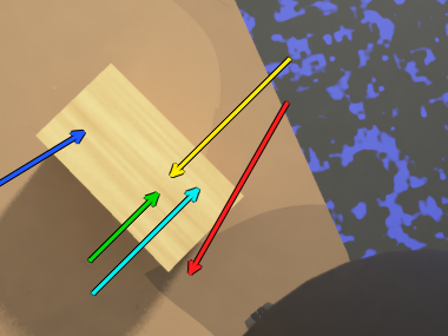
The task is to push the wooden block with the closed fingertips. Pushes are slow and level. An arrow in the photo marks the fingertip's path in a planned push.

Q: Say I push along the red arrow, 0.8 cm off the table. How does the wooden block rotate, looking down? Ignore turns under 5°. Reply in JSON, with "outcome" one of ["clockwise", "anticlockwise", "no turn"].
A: {"outcome": "clockwise"}
